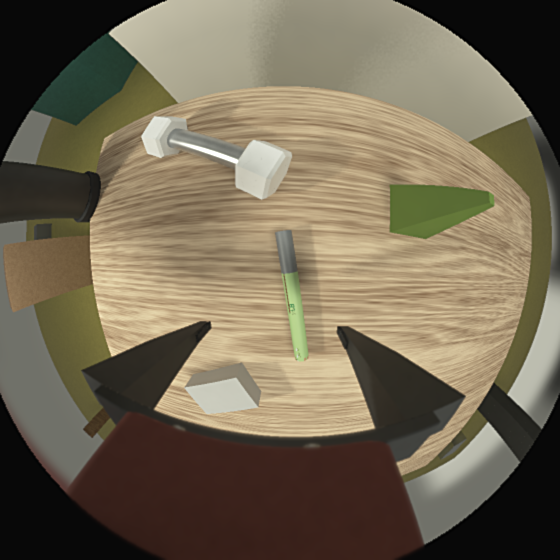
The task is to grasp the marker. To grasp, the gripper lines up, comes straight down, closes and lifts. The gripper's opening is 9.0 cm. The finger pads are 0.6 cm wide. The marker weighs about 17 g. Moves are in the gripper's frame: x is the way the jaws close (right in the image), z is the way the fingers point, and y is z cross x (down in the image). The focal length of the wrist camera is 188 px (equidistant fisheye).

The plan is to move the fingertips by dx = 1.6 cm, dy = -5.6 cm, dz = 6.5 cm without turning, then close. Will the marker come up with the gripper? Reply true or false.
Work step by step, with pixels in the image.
Open fingertips: (248, 244) and (340, 246)
Their height above the table: 0.8 cm
Way in: clear.
The fingers overlap it by 0.9 cm from their tips.
Width at the pads: 1.6 cm
Once gripped, the pads press on it about 5° from head-on.
Weight: about 17 g
Center of mass: (293, 300), 5.7 cm horizontally from the middle of where it's gripped
The pads can hold that.
Answer: true
